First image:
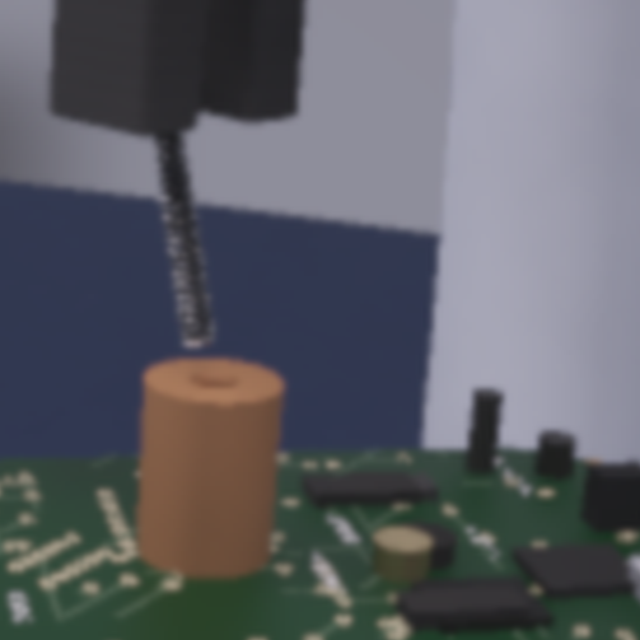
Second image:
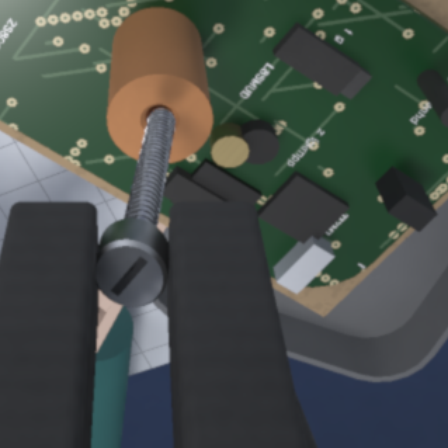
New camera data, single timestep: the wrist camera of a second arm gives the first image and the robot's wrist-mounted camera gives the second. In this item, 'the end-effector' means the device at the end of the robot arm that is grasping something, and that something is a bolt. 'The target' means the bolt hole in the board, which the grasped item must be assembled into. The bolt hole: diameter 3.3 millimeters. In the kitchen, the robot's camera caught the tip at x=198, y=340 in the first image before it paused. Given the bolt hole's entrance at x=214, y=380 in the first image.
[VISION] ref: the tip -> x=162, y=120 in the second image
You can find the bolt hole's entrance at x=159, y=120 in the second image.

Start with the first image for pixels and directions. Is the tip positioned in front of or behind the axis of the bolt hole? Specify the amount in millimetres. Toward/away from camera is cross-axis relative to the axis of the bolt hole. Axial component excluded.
2 mm behind

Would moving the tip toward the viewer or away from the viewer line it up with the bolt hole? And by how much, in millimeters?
2 mm toward
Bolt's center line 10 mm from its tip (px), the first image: x=182, y=229
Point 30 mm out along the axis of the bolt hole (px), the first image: x=233, y=34
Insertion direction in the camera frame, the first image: [-0.03, 0.94, 0.34]
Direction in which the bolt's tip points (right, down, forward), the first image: [0.16, 0.93, 0.33]
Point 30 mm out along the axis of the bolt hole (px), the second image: x=169, y=370
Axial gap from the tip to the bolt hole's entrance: 3 mm
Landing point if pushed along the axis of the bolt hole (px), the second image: x=161, y=103
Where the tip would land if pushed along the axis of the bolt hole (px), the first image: x=196, y=373
